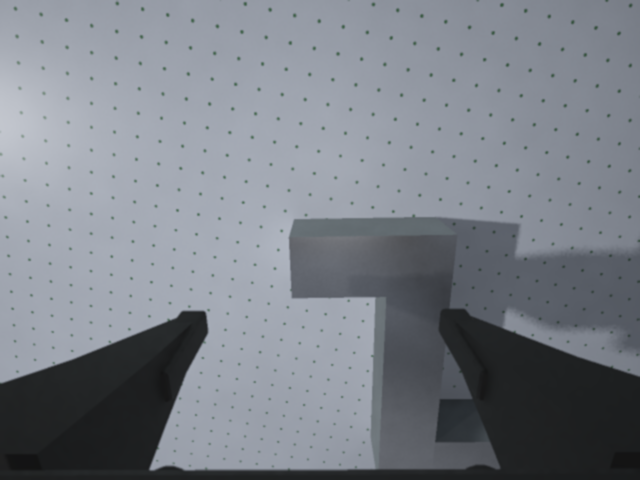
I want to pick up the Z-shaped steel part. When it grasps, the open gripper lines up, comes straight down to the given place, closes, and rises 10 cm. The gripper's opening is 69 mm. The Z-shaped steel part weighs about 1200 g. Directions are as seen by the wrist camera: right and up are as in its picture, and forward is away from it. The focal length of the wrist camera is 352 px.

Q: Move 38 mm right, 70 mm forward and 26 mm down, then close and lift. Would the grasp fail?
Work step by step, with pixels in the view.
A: Open fingertips: (328, 342) and (467, 341)
Their height above the table: 9 mm
Way in: clear.
The fingers overlap it by 19 mm from their tips.
Width at the pads: 26 mm
Once gripped, the pads press on it head-on.
Weight: about 1200 g
Center of mass: (405, 355), 5 mm horizontally from the middle of where it's gripped
The pads can hold that.
Answer: No
